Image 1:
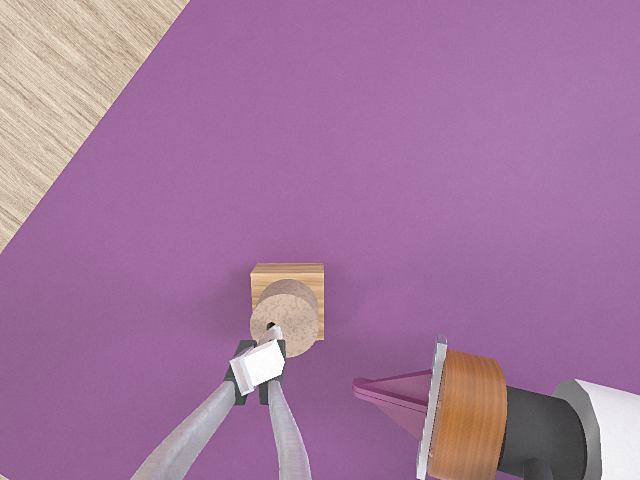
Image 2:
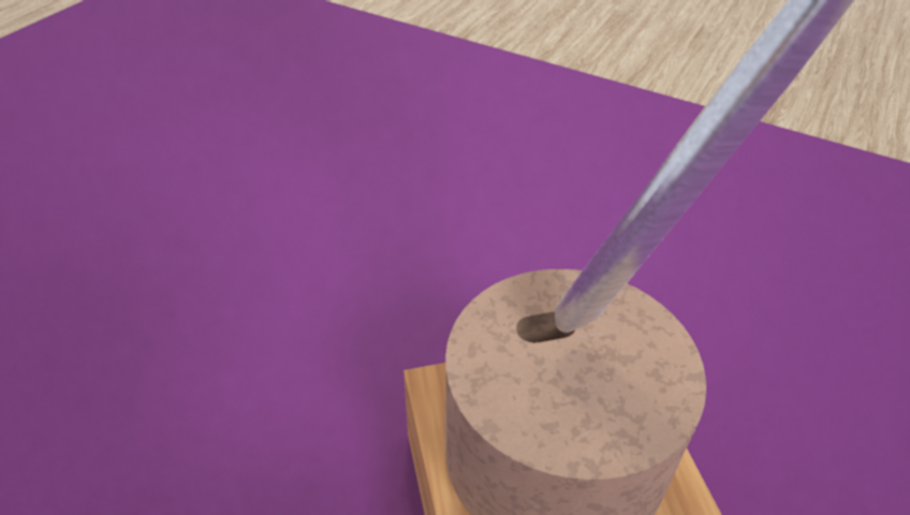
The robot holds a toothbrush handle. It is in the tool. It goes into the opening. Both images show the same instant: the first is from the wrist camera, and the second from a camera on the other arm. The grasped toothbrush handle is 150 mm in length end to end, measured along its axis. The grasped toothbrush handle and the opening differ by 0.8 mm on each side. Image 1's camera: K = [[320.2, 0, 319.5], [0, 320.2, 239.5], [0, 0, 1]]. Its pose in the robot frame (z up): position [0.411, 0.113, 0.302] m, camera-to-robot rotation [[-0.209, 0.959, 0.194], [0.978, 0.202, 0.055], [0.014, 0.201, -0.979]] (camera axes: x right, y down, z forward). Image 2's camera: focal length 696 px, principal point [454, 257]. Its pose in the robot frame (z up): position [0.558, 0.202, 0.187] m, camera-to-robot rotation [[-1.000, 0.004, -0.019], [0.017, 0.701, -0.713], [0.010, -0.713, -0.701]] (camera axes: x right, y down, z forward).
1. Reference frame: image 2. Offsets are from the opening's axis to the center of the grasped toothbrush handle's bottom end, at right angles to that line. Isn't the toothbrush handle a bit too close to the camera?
Yes
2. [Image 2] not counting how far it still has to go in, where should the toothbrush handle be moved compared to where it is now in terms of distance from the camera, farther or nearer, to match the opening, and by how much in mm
farther, 4.1 mm
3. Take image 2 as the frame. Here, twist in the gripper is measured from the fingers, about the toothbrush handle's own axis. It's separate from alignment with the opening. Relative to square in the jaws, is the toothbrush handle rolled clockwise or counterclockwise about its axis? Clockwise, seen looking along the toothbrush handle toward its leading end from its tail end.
Counterclockwise
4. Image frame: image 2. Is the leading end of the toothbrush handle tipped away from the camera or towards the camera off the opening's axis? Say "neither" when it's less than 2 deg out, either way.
Towards
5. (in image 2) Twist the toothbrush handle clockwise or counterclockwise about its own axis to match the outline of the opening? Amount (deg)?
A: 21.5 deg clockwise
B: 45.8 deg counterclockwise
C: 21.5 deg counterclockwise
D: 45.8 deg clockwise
A
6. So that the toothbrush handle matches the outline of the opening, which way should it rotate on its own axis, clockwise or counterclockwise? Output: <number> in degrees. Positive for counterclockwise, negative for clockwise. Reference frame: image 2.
-21.5
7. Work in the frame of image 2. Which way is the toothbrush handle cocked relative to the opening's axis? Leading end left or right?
Left
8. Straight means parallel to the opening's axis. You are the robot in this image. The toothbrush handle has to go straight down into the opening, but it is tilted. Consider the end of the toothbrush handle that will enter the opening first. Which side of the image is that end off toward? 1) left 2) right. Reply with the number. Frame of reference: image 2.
1
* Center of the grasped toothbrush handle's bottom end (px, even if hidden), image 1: [277, 331]
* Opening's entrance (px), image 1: [271, 330]
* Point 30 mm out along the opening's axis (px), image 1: [265, 350]
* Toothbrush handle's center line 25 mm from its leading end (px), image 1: [275, 335]
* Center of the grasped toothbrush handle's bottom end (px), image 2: [567, 323]
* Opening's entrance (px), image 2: [546, 326]
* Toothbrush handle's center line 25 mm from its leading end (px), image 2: [634, 238]
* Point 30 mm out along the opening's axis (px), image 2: [562, 224]
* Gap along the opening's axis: 0.71 cm
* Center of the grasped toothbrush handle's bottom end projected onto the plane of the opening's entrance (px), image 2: [563, 345]
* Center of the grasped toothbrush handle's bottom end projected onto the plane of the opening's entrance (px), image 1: [278, 327]
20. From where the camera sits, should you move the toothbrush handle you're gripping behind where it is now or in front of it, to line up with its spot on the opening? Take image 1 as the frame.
Behind
